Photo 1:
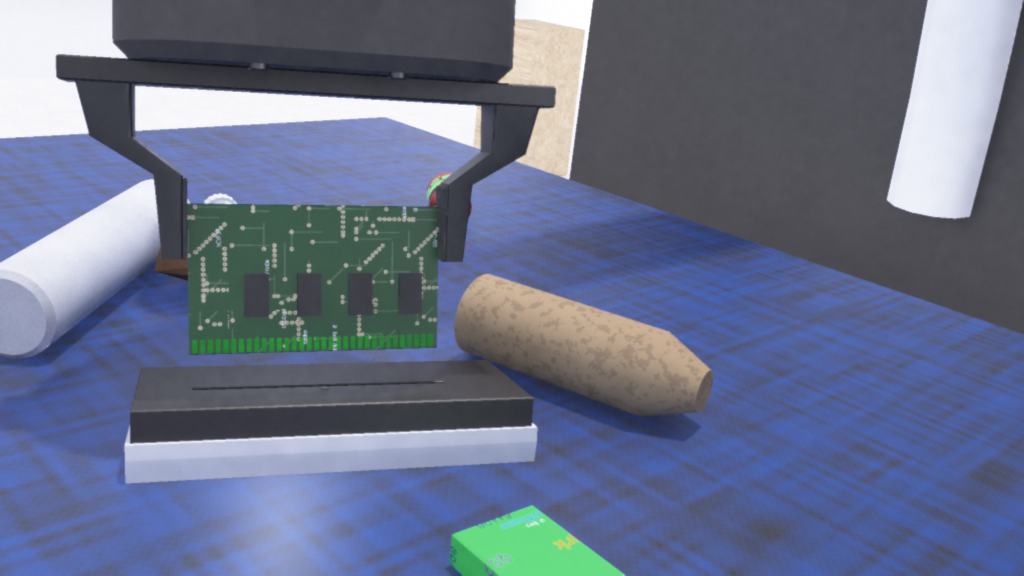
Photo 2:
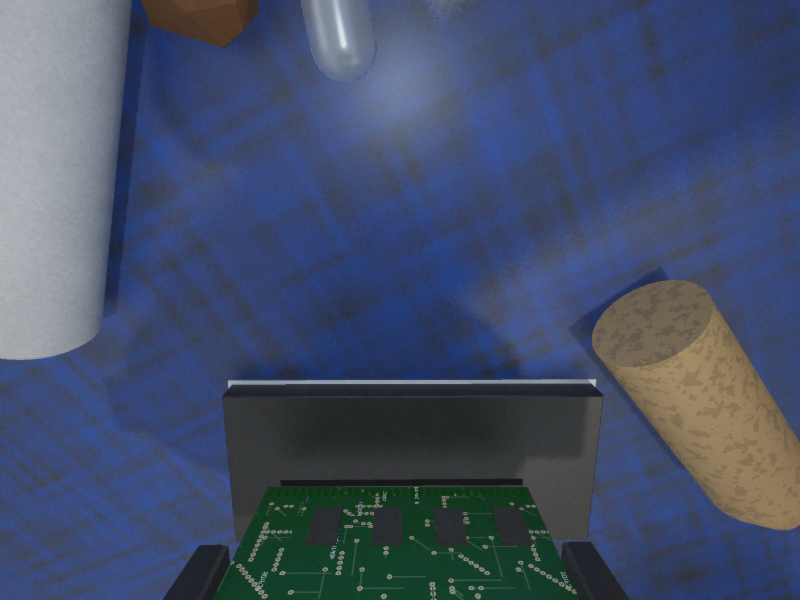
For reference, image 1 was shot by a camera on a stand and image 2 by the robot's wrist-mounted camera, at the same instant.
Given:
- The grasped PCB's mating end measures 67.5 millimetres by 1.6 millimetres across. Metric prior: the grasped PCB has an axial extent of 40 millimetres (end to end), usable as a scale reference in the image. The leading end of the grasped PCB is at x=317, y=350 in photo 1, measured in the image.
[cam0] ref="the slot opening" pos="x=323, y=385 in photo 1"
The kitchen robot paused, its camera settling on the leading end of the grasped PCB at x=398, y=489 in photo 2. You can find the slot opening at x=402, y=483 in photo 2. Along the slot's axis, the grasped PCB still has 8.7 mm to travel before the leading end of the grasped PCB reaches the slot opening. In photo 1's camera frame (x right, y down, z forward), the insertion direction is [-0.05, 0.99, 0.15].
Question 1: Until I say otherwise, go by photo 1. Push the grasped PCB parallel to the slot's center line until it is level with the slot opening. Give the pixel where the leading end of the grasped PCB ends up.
x=316, y=381

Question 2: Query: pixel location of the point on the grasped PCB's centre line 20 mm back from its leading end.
x=317, y=279

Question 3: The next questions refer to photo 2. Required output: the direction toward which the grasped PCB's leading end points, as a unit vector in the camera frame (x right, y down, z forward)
[0.00, -0.18, 0.98]

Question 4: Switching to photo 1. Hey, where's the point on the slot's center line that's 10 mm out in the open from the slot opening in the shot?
x=323, y=349

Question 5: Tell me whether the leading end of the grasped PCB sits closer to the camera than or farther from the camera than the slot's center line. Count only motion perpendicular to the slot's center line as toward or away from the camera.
farther

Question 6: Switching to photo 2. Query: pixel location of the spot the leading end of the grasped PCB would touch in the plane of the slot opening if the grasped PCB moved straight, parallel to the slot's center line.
x=397, y=469

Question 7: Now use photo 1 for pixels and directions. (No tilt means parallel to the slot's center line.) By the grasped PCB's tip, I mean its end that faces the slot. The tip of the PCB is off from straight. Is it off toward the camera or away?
toward

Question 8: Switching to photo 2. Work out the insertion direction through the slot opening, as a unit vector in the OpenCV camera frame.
[-0.02, -0.23, 0.97]

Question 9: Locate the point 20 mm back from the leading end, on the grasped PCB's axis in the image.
x=397, y=543

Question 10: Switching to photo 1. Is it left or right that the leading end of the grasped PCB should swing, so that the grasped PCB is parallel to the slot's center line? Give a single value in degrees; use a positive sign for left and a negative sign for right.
1

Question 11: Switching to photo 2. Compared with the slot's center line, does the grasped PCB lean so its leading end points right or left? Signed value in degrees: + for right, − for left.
1
